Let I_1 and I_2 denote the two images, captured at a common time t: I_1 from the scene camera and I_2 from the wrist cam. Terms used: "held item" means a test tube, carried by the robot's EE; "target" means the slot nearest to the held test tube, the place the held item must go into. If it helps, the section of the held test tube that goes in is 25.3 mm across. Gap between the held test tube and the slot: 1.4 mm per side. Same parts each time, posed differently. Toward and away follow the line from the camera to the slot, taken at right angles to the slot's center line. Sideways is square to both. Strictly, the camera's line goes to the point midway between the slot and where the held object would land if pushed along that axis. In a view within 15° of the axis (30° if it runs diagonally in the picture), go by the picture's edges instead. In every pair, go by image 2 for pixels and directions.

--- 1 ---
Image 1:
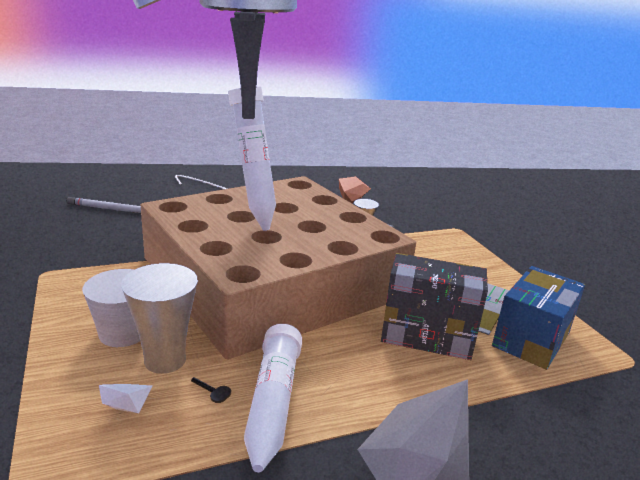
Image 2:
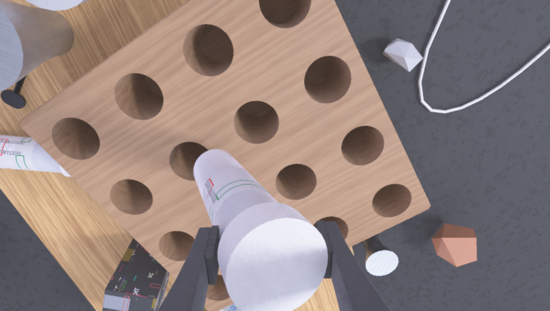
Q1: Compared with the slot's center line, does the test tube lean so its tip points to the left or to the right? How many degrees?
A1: left, 11.3 degrees
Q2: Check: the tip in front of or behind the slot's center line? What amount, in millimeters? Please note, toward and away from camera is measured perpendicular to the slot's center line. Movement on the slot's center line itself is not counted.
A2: in front, 5.6 mm
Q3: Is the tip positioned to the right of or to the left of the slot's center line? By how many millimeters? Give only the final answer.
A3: right, 10.8 mm
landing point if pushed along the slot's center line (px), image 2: [210, 160]

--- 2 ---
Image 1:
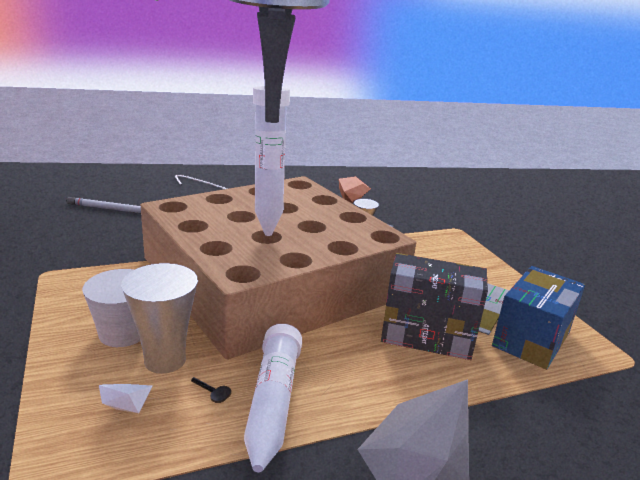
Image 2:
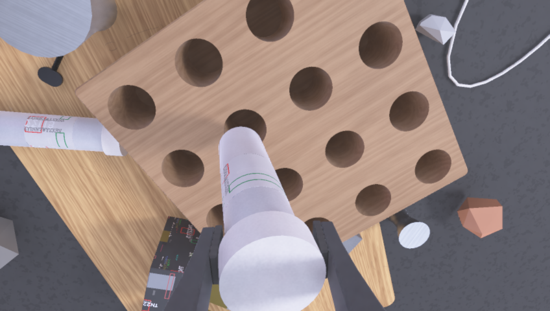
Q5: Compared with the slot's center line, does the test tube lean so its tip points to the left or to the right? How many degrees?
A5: left, 4.4 degrees
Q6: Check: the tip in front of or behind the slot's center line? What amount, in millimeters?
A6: behind, 1.7 mm
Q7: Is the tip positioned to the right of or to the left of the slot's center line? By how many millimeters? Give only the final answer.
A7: left, 5.0 mm
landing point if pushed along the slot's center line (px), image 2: [237, 132]
